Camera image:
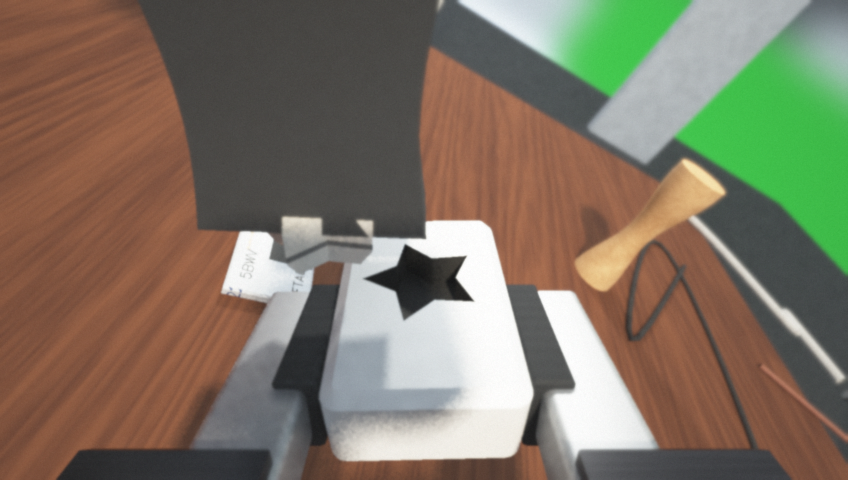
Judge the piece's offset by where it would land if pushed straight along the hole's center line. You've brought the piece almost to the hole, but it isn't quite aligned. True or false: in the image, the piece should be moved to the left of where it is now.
False
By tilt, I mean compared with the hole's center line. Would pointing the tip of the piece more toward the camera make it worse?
No
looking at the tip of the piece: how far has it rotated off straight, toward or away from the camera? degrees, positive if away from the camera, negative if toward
+3°
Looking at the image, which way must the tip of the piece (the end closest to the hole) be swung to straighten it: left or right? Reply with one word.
right
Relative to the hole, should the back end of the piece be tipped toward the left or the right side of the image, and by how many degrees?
Toward the left side, 3 degrees
